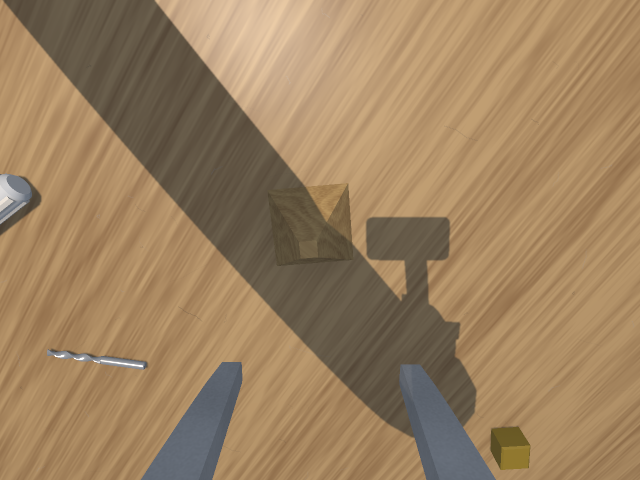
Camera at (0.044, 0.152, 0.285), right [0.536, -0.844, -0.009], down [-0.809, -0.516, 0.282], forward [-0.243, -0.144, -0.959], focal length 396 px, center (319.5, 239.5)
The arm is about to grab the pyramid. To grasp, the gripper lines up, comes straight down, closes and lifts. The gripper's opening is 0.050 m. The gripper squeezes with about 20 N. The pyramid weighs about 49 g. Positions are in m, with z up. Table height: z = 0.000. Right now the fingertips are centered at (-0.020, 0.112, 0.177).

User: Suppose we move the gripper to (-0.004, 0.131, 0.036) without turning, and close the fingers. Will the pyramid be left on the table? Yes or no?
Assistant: Yes

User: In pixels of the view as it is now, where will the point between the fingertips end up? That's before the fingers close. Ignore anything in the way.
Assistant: (310, 207)

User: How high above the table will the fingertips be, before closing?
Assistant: 0.036 m

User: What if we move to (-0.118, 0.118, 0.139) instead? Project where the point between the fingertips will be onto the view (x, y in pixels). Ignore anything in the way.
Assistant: (197, 470)

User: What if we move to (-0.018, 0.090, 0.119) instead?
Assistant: (363, 314)
